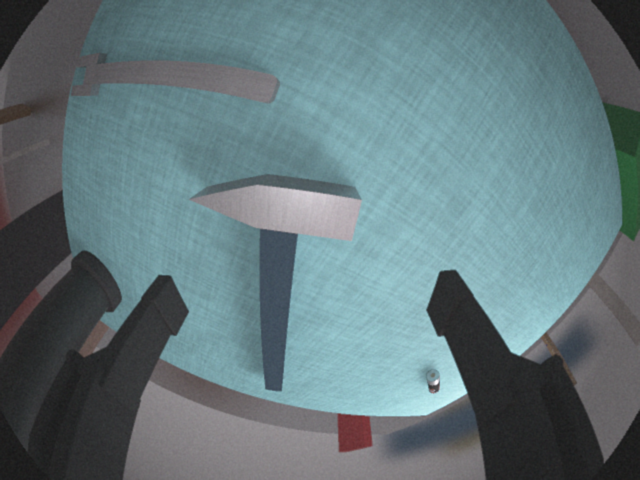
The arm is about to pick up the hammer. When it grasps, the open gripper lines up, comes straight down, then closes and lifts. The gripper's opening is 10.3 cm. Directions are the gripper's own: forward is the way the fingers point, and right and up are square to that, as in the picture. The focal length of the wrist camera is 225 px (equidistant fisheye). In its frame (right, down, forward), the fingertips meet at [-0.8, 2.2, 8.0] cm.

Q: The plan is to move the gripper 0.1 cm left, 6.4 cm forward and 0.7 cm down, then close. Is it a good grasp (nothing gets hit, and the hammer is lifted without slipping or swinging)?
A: Yes.
